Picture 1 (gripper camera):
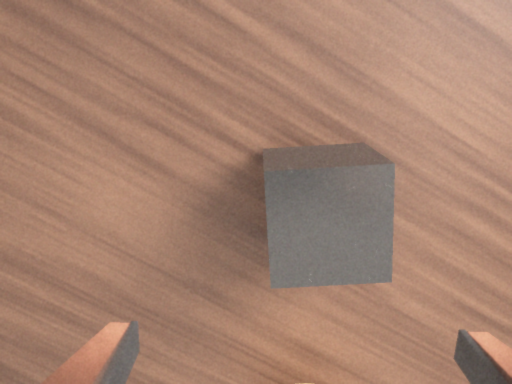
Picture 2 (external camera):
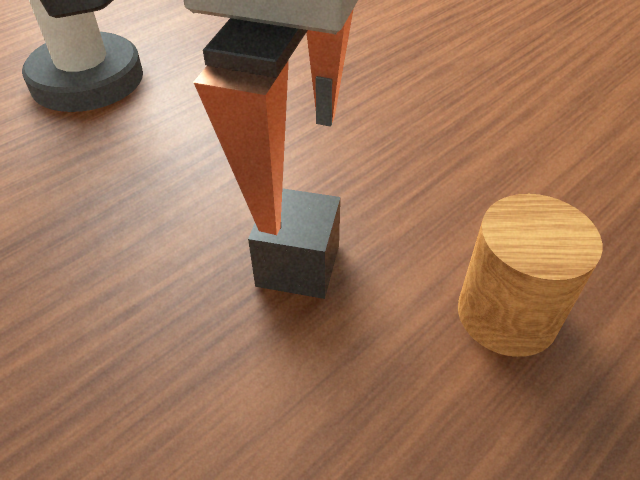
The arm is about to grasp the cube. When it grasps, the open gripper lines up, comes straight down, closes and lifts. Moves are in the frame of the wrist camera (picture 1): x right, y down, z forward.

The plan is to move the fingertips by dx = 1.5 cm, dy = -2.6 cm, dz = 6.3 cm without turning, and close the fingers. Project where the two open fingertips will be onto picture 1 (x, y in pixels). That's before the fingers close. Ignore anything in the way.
(227, 207) and (417, 212)

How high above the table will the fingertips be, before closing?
2.0 cm

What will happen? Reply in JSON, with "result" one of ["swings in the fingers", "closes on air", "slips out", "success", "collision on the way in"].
{"result": "success"}

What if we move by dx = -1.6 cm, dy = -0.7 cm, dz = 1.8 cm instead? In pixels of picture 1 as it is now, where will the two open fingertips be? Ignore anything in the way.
(100, 287) and (364, 294)

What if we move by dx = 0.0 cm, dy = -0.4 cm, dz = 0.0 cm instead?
(139, 317) and (455, 325)

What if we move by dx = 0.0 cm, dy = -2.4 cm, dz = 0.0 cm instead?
(139, 227) and (455, 235)

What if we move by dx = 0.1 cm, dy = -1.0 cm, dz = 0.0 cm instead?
(145, 289) and (461, 297)
